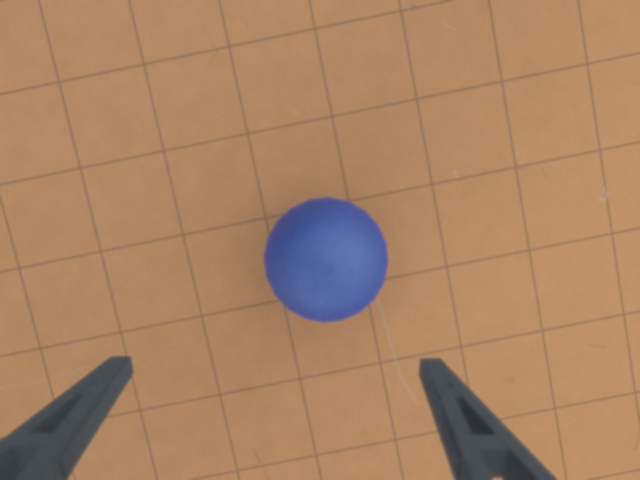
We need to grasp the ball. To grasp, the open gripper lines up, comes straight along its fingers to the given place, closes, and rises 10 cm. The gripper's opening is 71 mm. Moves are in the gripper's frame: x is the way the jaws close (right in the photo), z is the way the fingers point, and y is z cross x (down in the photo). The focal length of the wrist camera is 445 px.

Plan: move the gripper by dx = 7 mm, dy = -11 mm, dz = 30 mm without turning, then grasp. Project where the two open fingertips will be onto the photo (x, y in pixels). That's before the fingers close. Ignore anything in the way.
[190, 274] and [424, 276]

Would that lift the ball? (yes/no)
yes

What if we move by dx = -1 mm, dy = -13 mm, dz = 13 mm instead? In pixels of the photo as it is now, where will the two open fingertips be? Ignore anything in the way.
[142, 292] and [409, 293]
